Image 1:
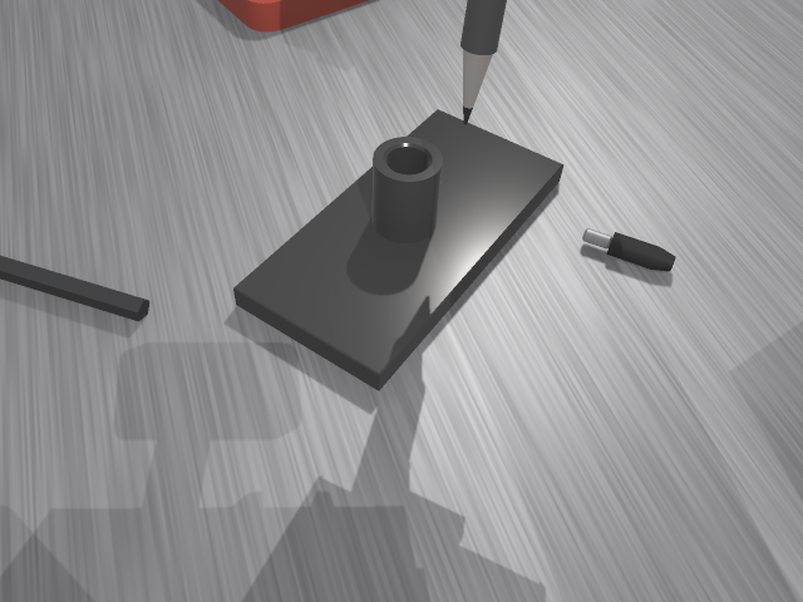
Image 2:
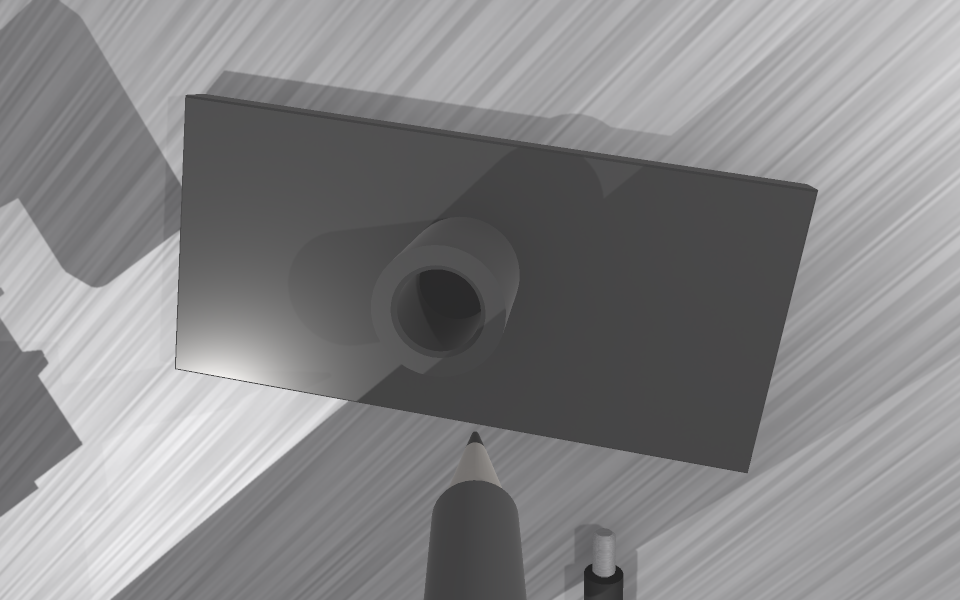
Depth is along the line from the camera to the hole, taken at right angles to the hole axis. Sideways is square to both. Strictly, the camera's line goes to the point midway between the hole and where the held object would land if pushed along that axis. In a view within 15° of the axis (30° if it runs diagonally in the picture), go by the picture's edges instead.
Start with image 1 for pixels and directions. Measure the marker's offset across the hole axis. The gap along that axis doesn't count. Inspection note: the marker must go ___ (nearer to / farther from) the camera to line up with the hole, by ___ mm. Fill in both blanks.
Nearer to, 2.1 mm
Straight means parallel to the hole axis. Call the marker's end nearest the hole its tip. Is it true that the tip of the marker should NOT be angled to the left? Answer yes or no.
yes
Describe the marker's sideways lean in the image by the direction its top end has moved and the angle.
Right, 3.0°
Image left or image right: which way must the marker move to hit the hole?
Image left
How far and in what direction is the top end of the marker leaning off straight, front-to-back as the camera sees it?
7.0° away from the camera
